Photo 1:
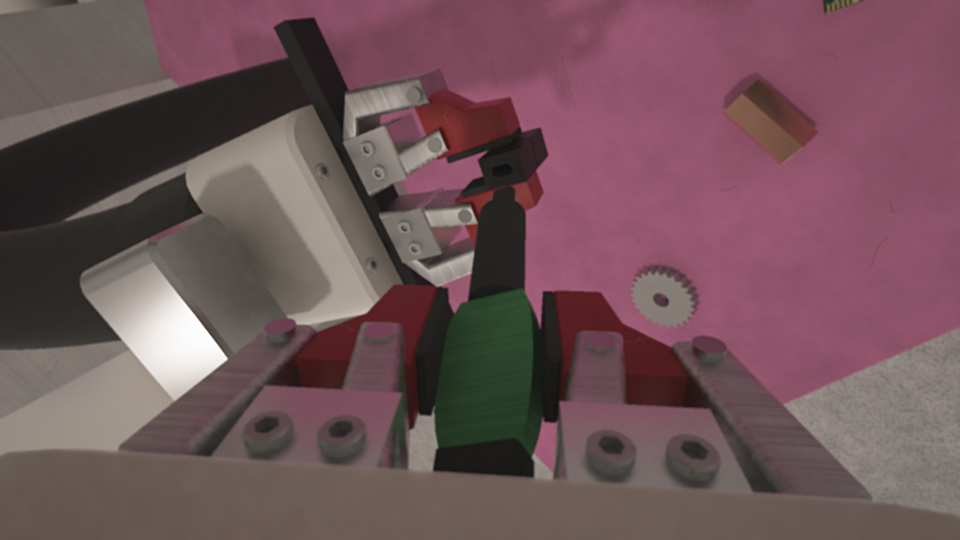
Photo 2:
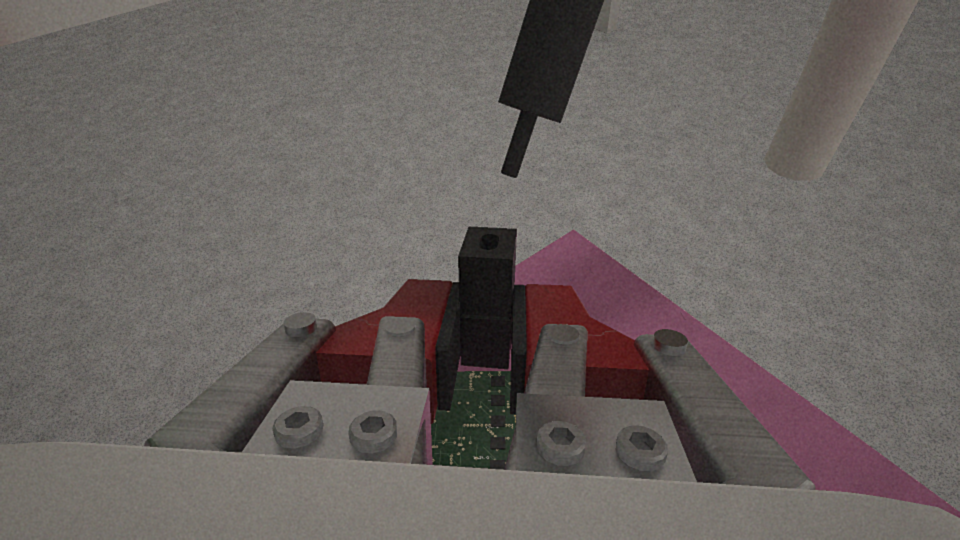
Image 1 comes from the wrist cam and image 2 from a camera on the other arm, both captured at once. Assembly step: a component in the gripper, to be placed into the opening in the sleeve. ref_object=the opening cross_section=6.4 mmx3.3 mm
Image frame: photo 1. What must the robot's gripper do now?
Tilt the component's back end 17° to the left and 11° toward the top of the picture, pivoting on its tip. Shift the component 5 mm to the left and 1 mm toward the top of the picture. Then guide it straight in.
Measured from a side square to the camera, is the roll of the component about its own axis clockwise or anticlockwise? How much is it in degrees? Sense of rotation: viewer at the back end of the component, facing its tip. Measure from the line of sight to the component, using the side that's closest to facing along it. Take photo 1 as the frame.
anticlockwise, 25°
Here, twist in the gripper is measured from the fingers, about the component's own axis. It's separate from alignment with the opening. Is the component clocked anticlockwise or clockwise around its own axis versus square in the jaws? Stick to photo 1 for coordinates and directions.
anticlockwise
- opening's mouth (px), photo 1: (501, 170)
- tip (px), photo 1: (504, 192)
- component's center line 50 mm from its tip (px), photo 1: (492, 346)
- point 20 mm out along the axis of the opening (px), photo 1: (474, 197)
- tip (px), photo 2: (508, 174)
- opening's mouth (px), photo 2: (489, 241)
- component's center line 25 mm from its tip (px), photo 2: (560, 18)
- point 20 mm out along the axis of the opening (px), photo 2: (490, 125)
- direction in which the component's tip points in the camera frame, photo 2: [-0.30, 0.90, 0.30]
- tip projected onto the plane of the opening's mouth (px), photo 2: (507, 233)
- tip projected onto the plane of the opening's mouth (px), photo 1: (517, 177)
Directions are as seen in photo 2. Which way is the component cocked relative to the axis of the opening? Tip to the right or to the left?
left
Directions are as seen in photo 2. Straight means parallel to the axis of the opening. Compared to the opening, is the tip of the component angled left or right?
Left.
